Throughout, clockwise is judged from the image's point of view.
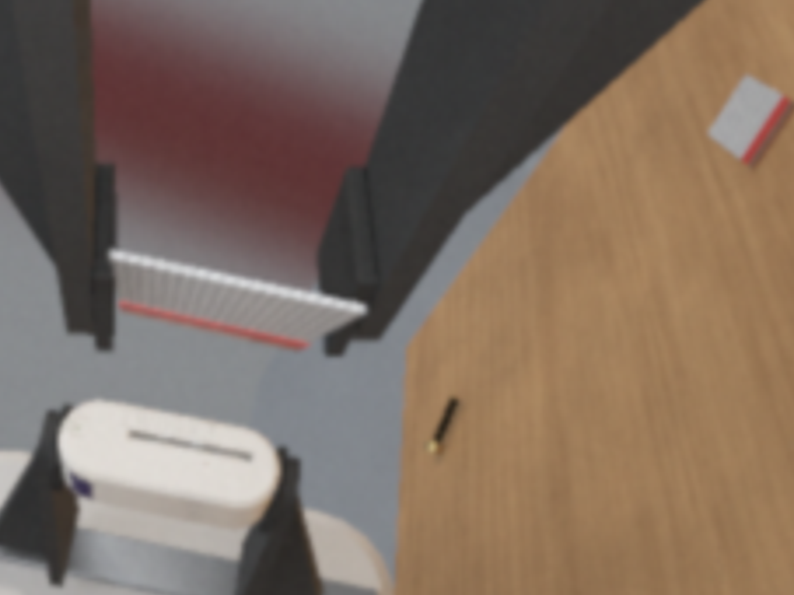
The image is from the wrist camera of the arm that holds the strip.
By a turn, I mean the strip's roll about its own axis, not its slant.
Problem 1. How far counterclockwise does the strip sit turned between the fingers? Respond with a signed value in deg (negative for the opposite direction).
-12
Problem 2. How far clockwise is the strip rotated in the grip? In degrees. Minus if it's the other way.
12
